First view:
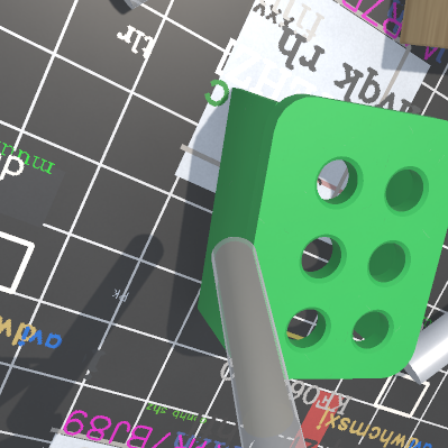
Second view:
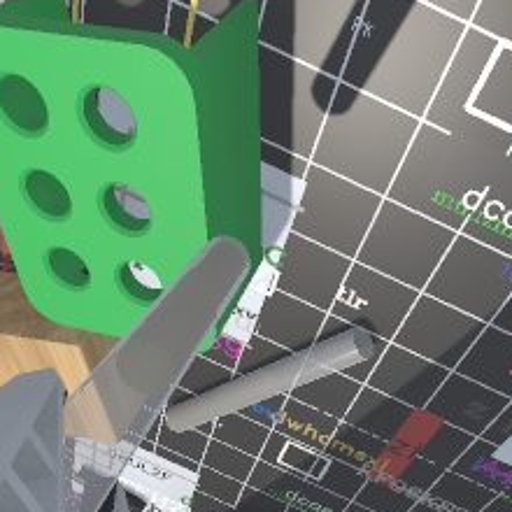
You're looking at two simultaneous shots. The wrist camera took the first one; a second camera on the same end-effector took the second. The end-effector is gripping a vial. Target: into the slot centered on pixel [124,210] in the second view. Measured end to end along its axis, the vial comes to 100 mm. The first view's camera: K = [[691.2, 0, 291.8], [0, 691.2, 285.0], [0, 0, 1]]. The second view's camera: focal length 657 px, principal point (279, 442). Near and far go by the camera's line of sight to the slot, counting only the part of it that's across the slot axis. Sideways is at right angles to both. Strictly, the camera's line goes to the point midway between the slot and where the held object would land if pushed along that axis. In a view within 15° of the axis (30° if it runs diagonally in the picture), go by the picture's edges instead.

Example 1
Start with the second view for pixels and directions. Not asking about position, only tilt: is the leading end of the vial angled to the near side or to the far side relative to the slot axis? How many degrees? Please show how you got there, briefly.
If it were straight, the vial would be seen about 40° from end-on
It's seen about 22° from end-on
Its rear end leans 40 - 22 = 18° to the near side, so its leading end points to the far side
So: 18° to the far side

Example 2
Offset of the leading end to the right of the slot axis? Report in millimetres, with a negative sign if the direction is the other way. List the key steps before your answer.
Leading end at (226, 259), slot at (124, 210)
Gap along the axis ≈ 8.3 mm
Pushed straight in, it lands at (239, 240)
Its miss has a component of 109.6 px right
Scale that way ≈ 4.39 px/mm
Offset = 109.6 / 4.39 = 25.0 mm
So: +25.0
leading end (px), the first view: (233, 253)
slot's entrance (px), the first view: (323, 259)
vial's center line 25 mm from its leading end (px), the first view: (246, 316)
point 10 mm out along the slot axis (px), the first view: (338, 271)
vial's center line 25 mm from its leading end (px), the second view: (197, 298)
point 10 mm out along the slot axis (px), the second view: (104, 232)
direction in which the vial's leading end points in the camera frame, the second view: [0.17, -0.54, 0.83]
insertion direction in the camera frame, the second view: [0.31, -0.73, 0.61]
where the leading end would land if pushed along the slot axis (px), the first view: (224, 243)

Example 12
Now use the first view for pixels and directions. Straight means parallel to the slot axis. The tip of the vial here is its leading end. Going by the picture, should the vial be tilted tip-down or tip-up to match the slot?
tip-down

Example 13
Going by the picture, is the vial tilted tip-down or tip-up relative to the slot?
tip-up
